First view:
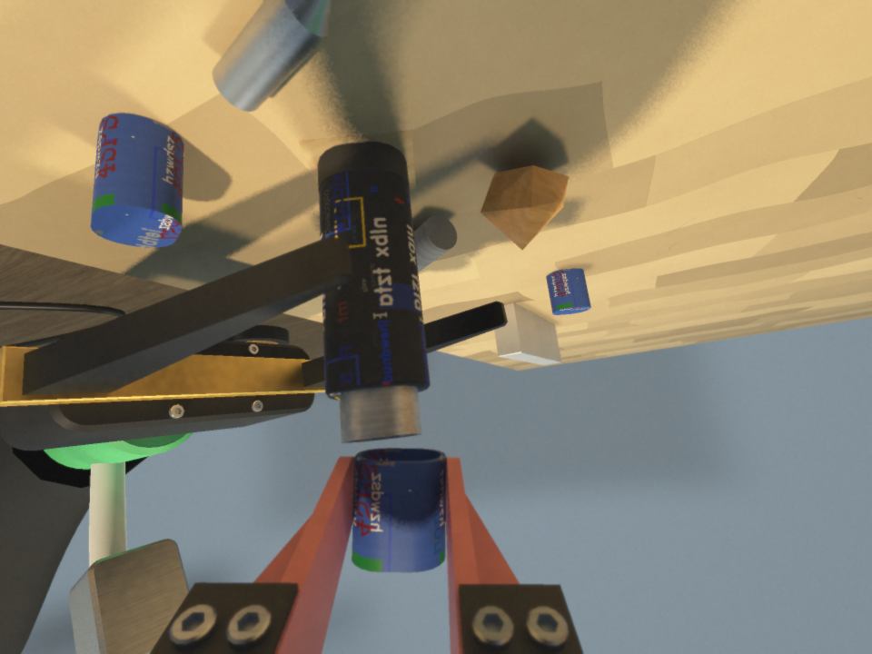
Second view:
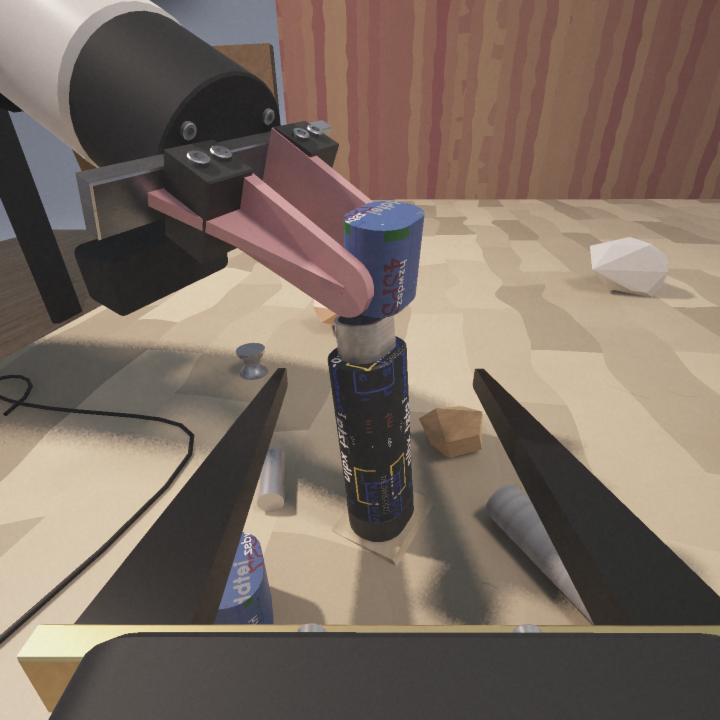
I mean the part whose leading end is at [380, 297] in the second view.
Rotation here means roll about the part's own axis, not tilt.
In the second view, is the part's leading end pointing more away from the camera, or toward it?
Away

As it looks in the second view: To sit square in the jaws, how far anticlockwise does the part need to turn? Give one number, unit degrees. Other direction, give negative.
0.0

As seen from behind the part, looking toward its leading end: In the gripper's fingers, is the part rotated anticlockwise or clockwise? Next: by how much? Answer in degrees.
0.0 degrees
